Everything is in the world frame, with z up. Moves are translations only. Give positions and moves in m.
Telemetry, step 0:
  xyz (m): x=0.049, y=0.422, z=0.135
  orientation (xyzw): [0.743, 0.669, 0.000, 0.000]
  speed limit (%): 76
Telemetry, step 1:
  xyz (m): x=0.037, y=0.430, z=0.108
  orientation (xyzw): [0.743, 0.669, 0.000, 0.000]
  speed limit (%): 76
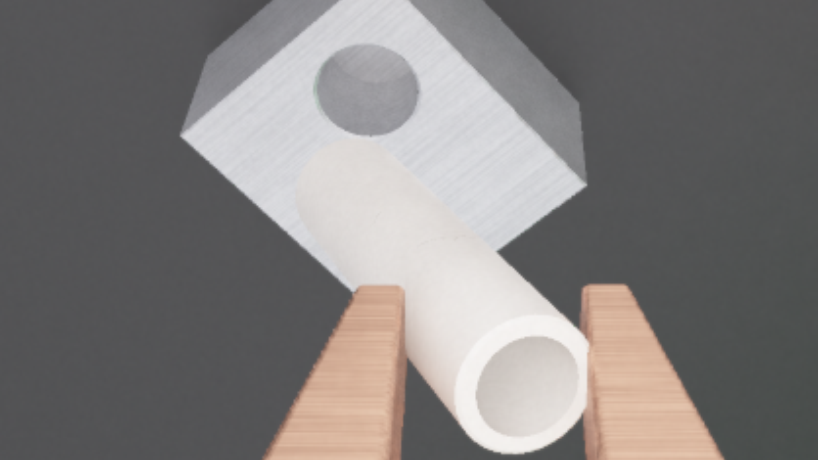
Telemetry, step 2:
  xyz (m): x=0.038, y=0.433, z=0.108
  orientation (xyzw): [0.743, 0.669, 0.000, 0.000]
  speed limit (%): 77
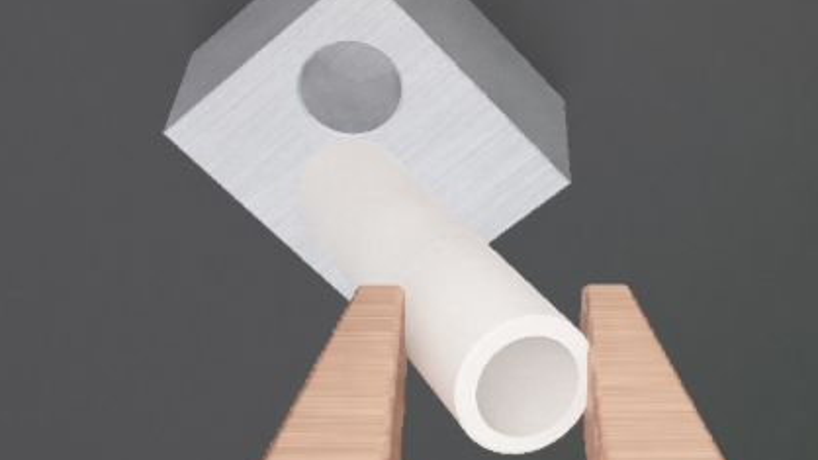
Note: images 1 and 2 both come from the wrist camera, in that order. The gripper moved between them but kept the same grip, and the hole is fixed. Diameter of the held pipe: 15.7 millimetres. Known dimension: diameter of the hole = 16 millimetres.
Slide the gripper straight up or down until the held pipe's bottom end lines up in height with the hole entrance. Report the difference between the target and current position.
x=0.000, y=0.000, z=-0.033

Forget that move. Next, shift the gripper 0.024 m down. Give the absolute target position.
x=0.038, y=0.433, z=0.084

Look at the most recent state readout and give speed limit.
77%
